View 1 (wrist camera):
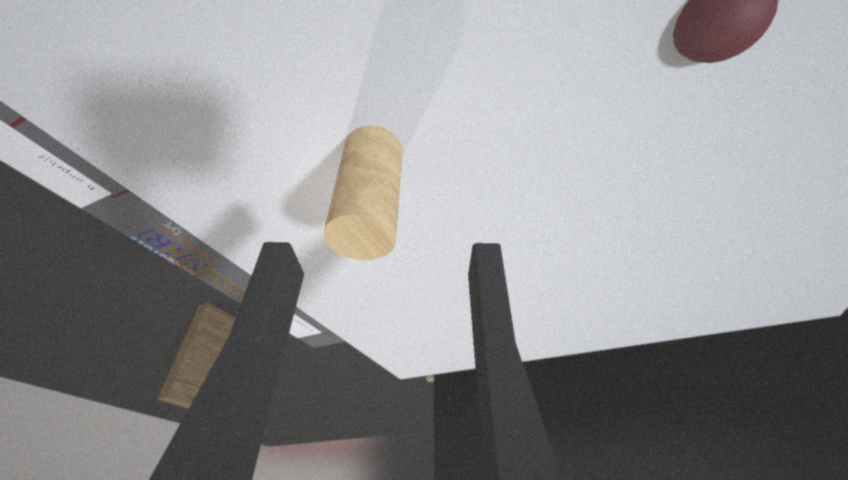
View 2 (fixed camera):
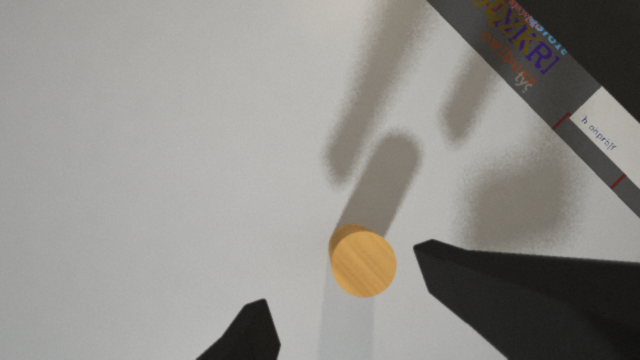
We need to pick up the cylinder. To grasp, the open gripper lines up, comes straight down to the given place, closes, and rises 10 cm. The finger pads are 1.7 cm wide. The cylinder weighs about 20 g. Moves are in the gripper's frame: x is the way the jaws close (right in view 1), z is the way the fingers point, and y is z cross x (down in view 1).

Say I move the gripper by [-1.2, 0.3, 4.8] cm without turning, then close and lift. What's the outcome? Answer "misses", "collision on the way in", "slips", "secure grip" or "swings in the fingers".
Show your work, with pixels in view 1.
Open fingertips: [298, 175] and [434, 175]
Their height above the table: 2.2 cm
Way in: clear.
The fingers overlap it by 3.4 cm from their tips.
Width at the pads: 2.7 cm
Once gripped, the pads press on it head-on.
Weight: about 20 g
Center of mass: [367, 190], 0.3 cm horizontally from the middle of where it's gripped
The pads can hold that.
Answer: secure grip
